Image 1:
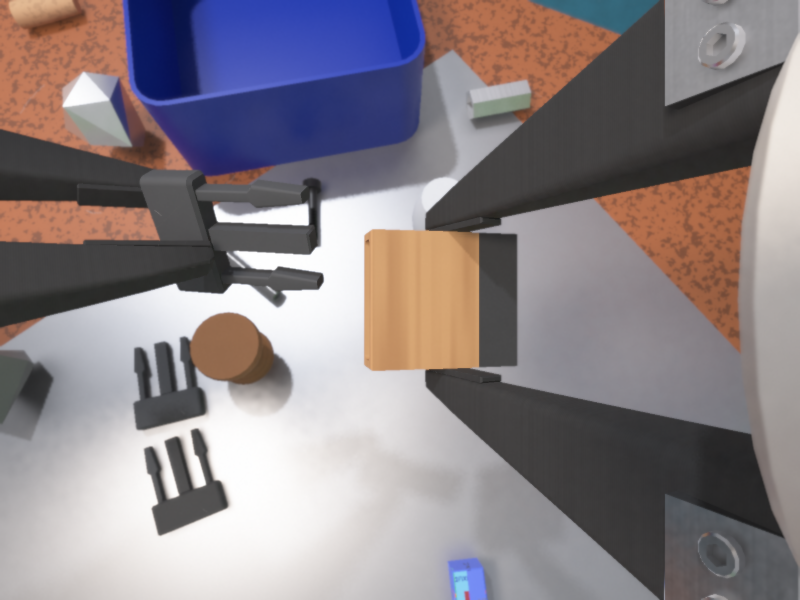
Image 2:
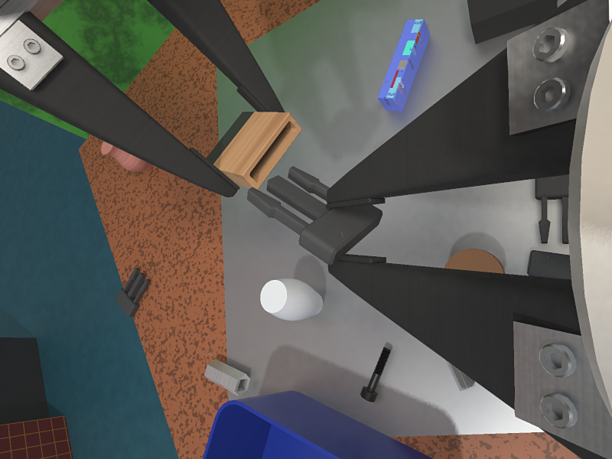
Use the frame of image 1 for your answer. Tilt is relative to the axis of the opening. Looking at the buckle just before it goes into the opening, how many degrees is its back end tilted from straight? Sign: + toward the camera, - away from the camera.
-27°
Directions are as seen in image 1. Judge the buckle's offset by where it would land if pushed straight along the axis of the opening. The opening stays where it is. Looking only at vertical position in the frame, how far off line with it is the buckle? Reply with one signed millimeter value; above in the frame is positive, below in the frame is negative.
+15.8 mm
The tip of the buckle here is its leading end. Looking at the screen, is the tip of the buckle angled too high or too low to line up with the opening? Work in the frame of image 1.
Too low
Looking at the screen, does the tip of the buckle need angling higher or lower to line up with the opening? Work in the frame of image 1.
Higher
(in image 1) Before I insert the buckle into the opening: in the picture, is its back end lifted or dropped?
Lifted
